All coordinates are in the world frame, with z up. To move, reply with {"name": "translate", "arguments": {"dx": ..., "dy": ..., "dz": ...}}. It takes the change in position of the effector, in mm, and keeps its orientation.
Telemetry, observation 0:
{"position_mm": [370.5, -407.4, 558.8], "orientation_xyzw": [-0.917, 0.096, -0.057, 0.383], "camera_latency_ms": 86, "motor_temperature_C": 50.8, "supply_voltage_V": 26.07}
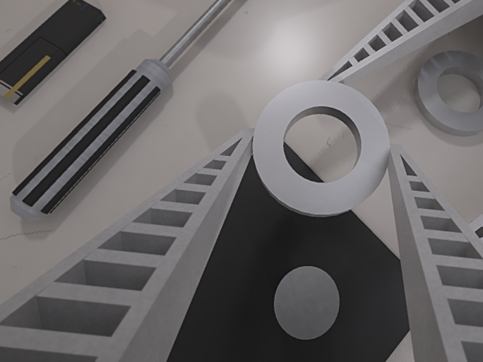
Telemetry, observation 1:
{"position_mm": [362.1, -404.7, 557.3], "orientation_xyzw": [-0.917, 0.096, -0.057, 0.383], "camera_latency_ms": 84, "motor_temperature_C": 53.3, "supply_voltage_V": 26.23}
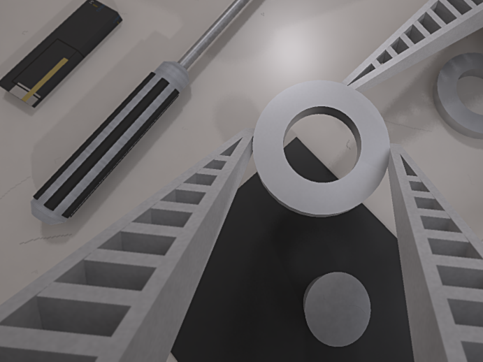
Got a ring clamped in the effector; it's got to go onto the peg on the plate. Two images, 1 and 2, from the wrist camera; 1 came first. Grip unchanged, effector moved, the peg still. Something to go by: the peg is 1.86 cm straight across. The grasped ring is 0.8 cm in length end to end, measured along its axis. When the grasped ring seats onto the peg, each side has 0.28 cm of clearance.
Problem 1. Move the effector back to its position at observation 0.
{"name": "translate", "arguments": {"dx": 8.4, "dy": -2.7, "dz": 1.5}}
